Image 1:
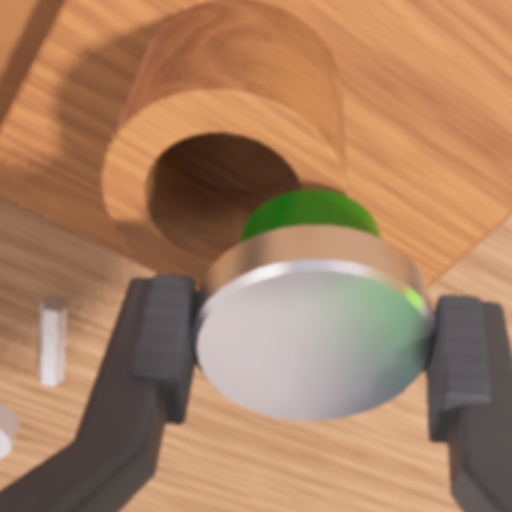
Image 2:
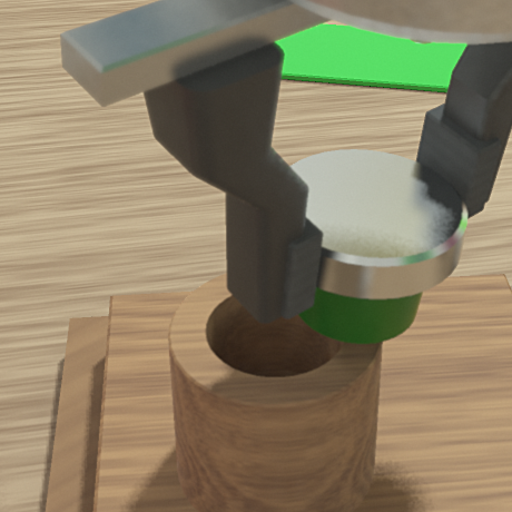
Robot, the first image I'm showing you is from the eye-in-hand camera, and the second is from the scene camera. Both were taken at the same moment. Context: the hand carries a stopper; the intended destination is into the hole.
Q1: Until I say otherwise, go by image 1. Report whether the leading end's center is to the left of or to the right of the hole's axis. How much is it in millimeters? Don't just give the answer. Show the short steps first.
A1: Leading end at (310, 245), hole at (224, 202)
Gap along the axis ≈ 2.9 mm
Pushed straight in, it lands at (311, 234)
Its miss has a component of 88.7 px right
Scale that way ≈ 5.91 px/mm
Offset = 88.7 / 5.91 = 15.0 mm
Answer: right, 15.0 mm
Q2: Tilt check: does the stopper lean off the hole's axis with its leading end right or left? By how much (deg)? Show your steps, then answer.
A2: Leading end at (310, 245)
20 mm back along its center line: (313, 334)
If it were straight, that would be at (308, 329)
The difference has a component of 5.6 px right
At about 6.62 px/mm, that's 5.6 / 6.62 = 0.8 mm
Its rear end leans asin(0.8 / 20) = 2° that way, so its leading end points left
Answer: left, 2°
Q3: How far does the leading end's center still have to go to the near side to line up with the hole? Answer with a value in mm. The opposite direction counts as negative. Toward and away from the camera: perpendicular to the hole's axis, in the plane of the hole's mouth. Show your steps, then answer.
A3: Image 1: leading end at (310, 245), hole at (224, 202)
Image 2: leading end at (355, 301), hole at (275, 328)
Let g be the gap along the axis, d the offset away from image 1's camera, and s the offset to the right in image 1
s ≈ 15.0 mm
In image 1 it looks 4.6 mm out along the axis: 0.6 g + 0.8 d - 0.08 s = 4.6
In image 2 it looks 5.0 mm out along the axis: 0.76 g - 0.54 d + 0.37 s = 5.0
Solving: g = 2.9 mm, d = 5.1 mm
Answer: 5.1
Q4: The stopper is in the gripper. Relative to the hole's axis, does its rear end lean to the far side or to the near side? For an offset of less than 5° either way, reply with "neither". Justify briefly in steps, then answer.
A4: If it were straight, the stopper would be seen about 39° from end-on
It's seen about 42° from end-on
Its rear end leans 42 - 39 = 3° to the far side, so its leading end points to the near side
Answer: neither
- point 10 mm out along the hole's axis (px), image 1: (218, 239)
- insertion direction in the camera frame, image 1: [0.01, -0.68, 0.73]
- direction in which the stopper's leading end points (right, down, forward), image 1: [-0.03, -0.72, 0.70]
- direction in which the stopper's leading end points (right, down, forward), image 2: [-0.07, 0.85, 0.52]
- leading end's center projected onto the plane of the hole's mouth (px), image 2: (354, 313)
